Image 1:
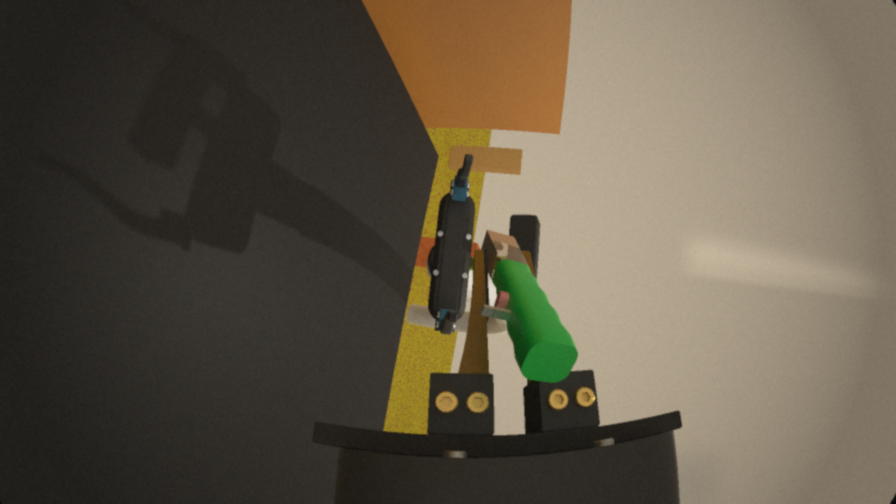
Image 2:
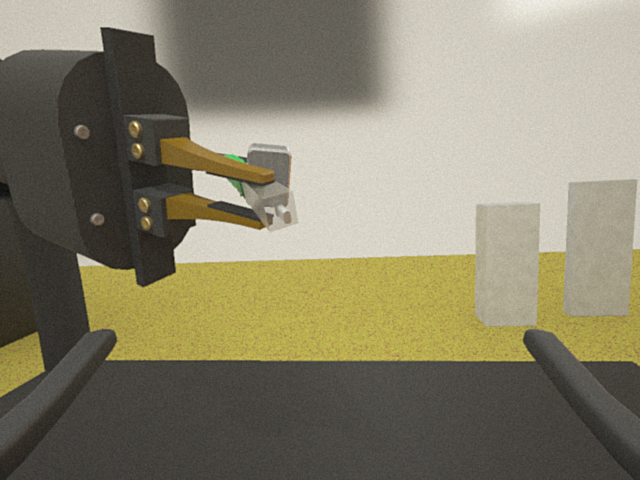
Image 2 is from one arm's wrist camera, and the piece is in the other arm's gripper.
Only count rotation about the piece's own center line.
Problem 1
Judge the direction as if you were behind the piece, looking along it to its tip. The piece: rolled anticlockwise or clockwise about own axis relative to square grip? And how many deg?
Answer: clockwise, 13°
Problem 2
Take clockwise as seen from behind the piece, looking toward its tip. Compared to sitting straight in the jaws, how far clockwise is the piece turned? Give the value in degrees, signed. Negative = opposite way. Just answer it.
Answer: 13
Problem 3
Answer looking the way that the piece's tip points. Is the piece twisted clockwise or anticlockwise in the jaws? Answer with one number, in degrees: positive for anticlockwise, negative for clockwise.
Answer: -13
